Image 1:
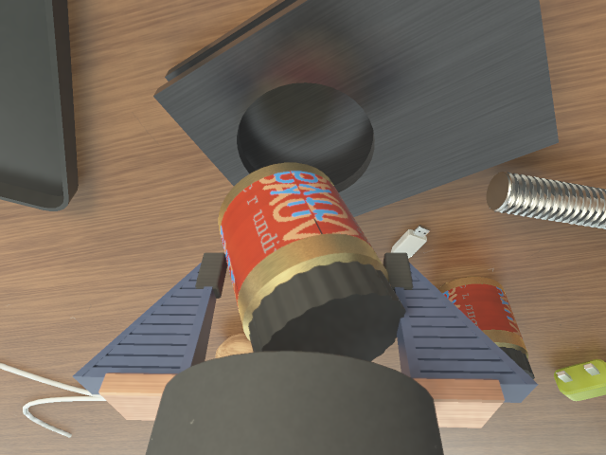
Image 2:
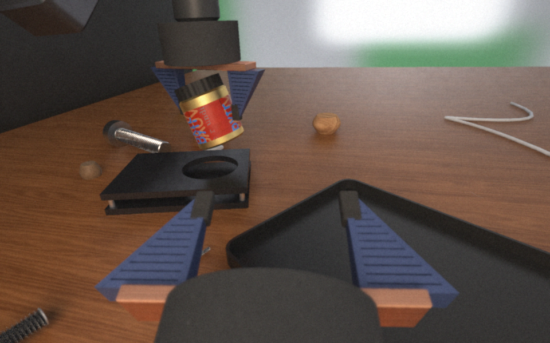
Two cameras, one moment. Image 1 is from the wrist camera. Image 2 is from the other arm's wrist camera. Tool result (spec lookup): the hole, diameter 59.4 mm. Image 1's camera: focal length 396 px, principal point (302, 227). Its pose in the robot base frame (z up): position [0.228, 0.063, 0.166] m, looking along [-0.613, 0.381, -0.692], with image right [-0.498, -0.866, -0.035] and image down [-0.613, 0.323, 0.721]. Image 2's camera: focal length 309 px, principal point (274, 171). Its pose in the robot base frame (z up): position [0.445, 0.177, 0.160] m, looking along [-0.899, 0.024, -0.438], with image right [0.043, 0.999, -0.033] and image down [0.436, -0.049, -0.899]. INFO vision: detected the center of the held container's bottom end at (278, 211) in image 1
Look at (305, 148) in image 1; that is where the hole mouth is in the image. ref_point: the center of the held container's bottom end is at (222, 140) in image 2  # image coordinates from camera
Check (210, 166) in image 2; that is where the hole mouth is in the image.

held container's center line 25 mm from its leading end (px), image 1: (296, 254)
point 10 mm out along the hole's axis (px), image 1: (304, 162)
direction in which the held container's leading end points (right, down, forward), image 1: [-0.31, -0.65, 0.69]
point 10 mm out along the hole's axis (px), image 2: (209, 158)
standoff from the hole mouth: 26.4 mm
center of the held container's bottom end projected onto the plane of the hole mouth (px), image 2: (225, 163)
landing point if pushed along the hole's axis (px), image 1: (283, 171)
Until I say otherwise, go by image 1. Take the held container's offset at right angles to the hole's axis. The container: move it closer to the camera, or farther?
Closer
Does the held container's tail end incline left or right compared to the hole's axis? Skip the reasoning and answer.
right
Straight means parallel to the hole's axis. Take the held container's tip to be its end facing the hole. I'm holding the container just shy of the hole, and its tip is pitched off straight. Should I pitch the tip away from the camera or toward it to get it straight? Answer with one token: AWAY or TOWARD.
TOWARD
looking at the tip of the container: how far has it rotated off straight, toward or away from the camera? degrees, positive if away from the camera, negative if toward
+5°
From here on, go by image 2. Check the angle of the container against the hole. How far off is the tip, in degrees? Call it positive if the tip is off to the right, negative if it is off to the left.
+17°
